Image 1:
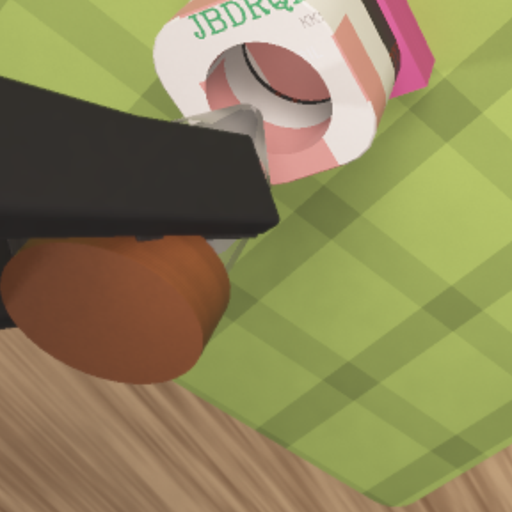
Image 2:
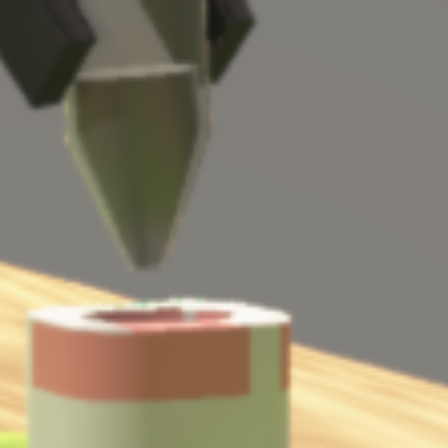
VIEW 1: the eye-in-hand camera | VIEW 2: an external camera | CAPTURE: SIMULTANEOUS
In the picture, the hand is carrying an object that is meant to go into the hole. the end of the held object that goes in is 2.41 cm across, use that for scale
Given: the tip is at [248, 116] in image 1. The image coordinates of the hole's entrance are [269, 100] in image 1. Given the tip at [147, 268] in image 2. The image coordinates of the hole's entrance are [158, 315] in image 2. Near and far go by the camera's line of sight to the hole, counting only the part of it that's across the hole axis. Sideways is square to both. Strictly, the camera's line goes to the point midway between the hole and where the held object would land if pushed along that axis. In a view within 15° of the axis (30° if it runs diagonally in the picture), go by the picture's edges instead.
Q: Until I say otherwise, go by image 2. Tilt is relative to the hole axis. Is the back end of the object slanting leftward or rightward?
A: It slants leftward.
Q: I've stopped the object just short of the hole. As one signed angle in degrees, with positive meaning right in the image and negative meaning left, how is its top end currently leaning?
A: -3.1°
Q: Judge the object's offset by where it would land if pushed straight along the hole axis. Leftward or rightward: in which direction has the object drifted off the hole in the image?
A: Leftward
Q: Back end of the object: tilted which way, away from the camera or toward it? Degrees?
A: Toward the camera, 2.3°
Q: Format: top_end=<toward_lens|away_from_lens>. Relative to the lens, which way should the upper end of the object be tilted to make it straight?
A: top_end=away_from_lens
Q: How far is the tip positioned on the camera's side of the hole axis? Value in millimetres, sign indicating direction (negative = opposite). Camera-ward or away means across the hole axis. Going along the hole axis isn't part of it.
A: -0.4
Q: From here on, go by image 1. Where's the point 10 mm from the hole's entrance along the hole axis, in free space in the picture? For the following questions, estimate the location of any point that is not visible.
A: [254, 123]
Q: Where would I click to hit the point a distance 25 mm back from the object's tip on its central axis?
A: [197, 187]
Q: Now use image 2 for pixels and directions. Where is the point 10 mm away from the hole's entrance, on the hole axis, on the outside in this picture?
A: [158, 255]
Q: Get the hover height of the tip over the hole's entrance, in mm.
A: 7.8
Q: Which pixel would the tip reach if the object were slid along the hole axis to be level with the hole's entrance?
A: [147, 315]
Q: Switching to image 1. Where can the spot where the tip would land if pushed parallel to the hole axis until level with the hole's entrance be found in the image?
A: [260, 98]
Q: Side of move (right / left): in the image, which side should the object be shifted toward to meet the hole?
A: Right
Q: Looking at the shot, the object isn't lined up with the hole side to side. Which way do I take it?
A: Right
